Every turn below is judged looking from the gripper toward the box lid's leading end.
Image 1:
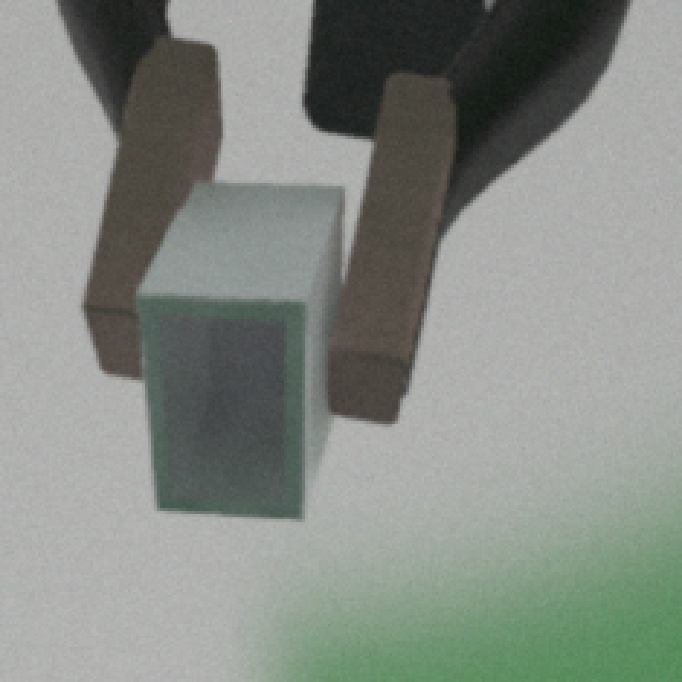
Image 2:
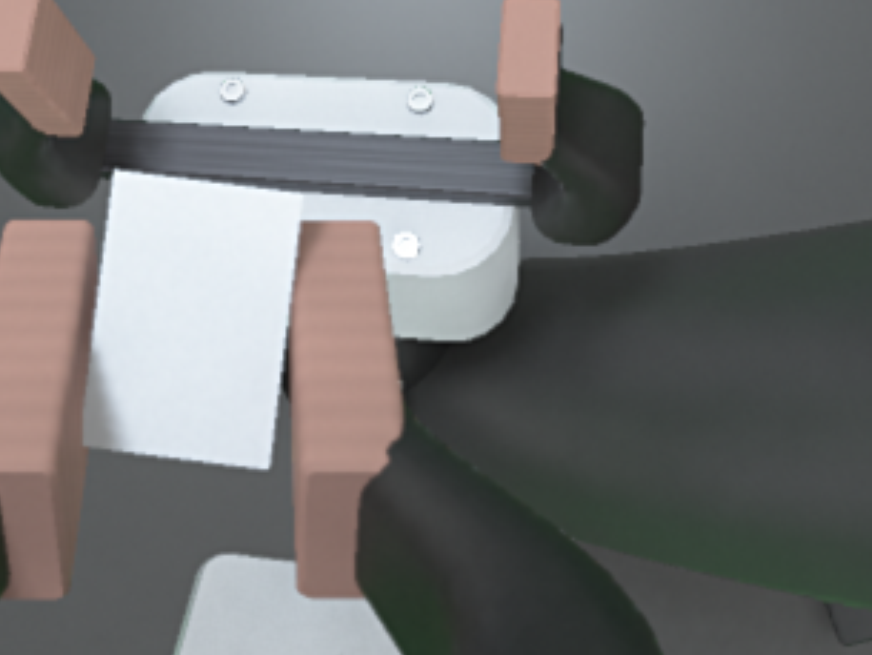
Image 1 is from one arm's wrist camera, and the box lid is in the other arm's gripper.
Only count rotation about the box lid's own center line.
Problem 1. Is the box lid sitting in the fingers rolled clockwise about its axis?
Yes
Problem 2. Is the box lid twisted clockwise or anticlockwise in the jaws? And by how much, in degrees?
7° clockwise
